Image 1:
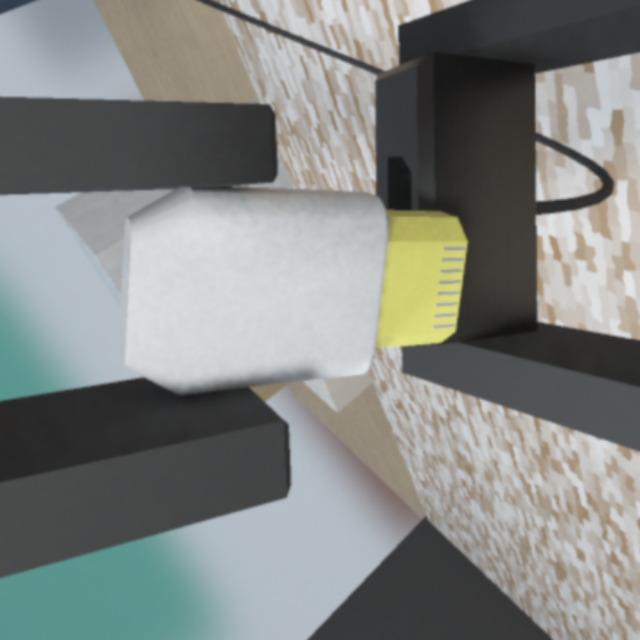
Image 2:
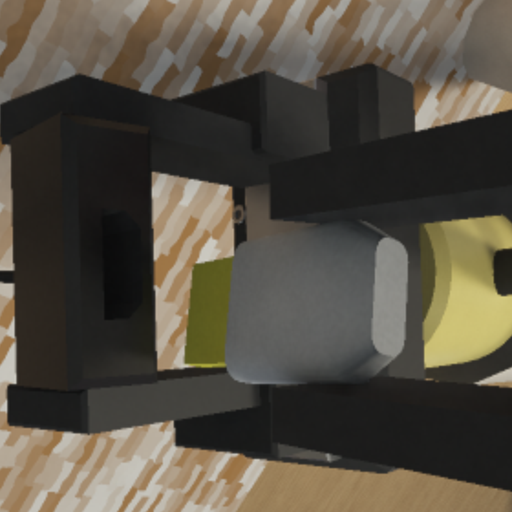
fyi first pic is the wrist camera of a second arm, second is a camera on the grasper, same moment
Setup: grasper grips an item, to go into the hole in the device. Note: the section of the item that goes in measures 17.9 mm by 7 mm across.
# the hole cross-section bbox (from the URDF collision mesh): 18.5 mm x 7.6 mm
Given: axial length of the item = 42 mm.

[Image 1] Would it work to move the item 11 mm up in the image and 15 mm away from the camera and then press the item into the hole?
Not yet. Tilt the item's back end 2° down in the image, pivoting on its tip. Twist it 10° counterclockwise, as seen from its back end. Then make that move, and slide it straight in.
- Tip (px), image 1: (447, 279)
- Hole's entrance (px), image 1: (399, 211)
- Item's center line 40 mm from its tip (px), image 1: (147, 290)
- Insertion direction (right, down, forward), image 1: [0.90, -0.01, 0.44]
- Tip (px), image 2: (203, 317)
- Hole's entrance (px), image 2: (122, 264)
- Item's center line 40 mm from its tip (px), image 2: (376, 298)
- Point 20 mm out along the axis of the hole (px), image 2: (192, 253)
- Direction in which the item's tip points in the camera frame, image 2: [-0.62, 0.08, 0.78]
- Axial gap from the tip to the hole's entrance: 2 mm
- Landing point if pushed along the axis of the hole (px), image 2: (198, 317)
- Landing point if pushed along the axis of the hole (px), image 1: (456, 278)
